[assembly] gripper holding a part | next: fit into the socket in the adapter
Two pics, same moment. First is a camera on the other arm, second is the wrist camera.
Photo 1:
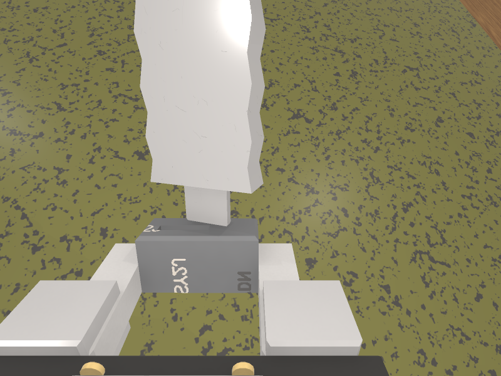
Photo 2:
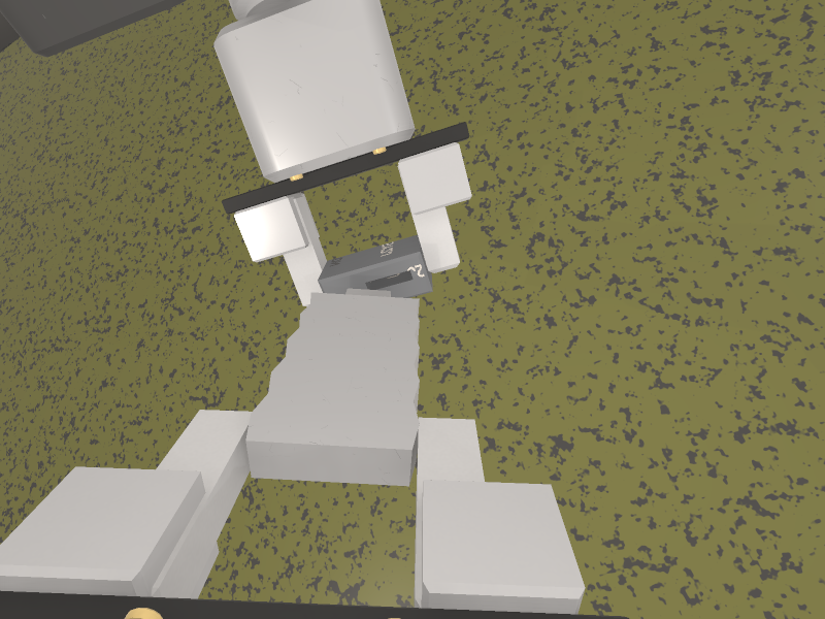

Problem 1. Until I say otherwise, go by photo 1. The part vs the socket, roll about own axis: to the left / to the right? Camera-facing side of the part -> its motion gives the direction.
Left
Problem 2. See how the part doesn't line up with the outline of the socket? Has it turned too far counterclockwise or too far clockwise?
clockwise
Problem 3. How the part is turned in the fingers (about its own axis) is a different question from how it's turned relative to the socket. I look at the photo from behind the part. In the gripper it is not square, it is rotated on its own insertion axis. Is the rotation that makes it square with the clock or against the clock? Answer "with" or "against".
against
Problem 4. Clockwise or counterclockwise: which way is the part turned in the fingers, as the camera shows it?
clockwise
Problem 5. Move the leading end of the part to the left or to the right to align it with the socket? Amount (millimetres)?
Left, 9.1 mm
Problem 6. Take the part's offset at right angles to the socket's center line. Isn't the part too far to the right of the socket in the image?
Yes
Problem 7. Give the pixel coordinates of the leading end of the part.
(208, 221)
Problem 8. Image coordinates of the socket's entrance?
(183, 227)
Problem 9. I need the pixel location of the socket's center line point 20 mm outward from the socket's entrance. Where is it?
(179, 175)
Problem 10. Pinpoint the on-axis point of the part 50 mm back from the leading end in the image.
(201, 80)
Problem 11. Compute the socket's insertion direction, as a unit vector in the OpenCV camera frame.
[0.00, 0.96, 0.29]
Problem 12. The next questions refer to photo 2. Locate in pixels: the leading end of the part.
(369, 292)
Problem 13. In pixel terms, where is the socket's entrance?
(389, 281)
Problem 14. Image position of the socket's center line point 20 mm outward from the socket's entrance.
(385, 303)
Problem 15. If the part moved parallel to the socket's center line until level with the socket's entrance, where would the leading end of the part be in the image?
(369, 290)
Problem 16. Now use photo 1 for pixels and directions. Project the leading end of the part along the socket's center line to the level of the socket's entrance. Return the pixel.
(208, 225)
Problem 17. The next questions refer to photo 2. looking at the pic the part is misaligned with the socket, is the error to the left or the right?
to the left
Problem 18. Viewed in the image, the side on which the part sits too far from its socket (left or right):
Left
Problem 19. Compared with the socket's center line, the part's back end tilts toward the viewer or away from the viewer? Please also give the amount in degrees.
0.0 deg
